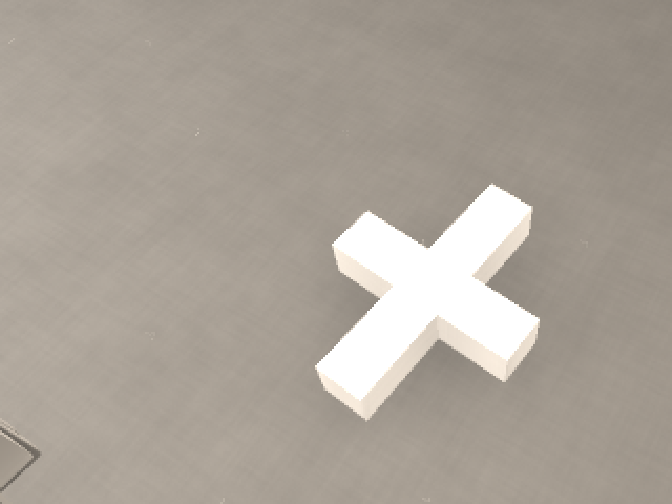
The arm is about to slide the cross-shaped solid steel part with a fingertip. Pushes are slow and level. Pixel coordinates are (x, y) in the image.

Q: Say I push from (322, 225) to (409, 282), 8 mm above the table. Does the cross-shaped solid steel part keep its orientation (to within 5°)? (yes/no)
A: yes
